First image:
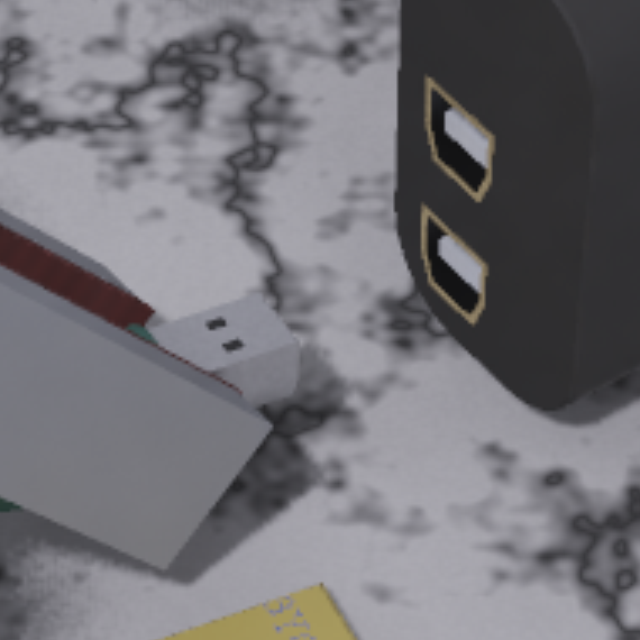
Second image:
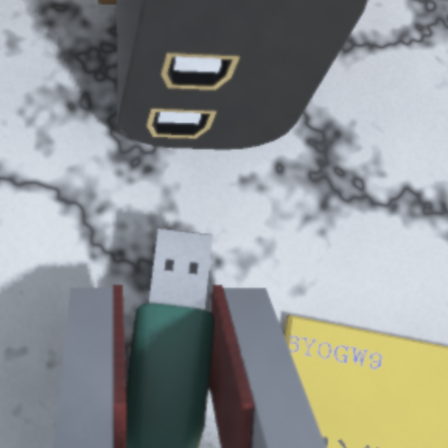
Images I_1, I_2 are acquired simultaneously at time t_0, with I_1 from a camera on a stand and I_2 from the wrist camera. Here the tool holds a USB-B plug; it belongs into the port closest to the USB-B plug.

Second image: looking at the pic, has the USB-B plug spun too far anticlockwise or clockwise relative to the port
anticlockwise
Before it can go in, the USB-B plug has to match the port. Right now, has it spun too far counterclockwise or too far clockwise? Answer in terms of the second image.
counterclockwise
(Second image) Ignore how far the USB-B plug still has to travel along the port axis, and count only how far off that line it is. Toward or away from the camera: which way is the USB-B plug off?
Toward the camera
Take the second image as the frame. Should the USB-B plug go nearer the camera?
No
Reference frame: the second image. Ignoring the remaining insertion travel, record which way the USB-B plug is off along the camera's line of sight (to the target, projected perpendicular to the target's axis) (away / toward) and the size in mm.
Toward, 1.2 mm
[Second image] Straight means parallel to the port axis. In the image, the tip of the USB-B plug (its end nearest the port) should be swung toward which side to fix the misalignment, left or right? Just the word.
left
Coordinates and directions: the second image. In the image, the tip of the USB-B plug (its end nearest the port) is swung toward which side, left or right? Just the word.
right
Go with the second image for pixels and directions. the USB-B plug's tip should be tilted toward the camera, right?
yes
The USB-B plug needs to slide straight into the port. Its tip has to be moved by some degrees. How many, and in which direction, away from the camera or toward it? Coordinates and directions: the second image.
3 degrees, toward the camera.
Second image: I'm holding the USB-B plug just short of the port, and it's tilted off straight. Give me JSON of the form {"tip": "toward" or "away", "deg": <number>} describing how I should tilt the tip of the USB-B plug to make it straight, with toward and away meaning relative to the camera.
{"tip": "toward", "deg": 3}
